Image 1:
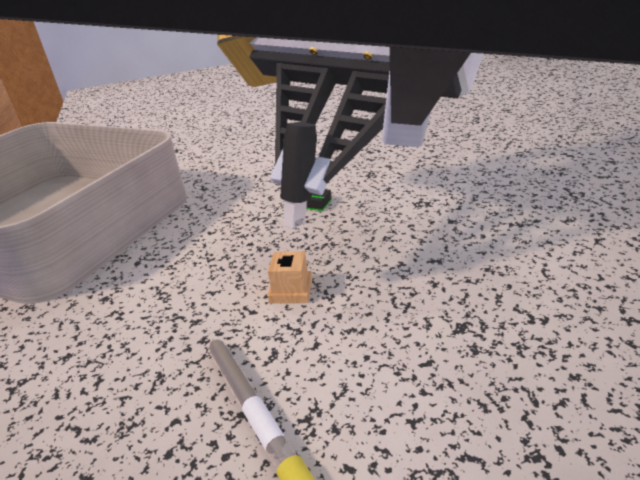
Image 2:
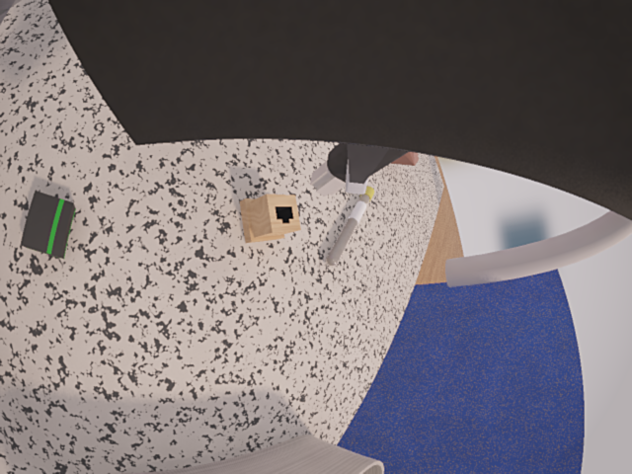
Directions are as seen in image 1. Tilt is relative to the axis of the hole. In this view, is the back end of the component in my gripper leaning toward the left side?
No
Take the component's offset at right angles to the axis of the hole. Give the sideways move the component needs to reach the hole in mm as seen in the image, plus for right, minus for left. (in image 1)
-6.9 mm
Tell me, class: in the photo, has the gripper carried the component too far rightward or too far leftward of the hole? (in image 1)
It has carried it too far rightward.
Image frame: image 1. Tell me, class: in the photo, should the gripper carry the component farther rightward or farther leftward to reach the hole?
It should carry it farther leftward.
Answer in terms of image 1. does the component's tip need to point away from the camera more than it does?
yes
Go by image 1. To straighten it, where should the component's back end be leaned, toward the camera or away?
It should be leaned toward the camera.
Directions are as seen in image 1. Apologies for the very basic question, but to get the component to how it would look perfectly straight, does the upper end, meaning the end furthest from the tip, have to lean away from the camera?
No
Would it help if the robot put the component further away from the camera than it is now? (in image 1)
Yes
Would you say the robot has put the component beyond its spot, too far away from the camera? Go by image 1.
No
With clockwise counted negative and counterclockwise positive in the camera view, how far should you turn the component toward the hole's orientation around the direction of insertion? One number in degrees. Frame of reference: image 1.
+27.9°
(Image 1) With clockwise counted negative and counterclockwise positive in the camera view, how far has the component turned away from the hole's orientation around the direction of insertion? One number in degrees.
-27.9°
